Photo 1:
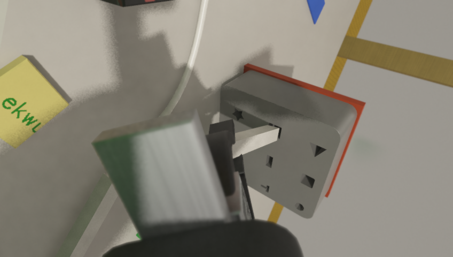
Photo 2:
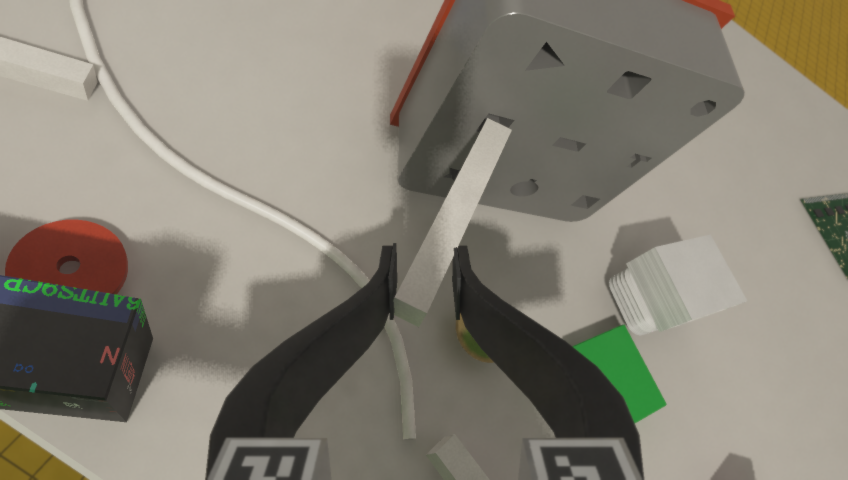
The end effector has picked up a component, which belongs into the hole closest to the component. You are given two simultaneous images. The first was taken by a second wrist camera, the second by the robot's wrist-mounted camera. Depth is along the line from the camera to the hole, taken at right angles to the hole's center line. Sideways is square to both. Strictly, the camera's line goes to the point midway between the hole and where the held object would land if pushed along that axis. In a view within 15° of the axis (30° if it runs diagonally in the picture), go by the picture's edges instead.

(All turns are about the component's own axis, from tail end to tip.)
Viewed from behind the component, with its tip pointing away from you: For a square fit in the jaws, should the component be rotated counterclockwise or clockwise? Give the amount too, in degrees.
Counterclockwise, 15°
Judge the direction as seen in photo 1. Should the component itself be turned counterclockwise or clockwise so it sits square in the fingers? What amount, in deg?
Counterclockwise, 15°
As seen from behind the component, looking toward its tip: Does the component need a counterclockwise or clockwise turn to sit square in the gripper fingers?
Counterclockwise
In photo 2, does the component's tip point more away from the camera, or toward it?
Away
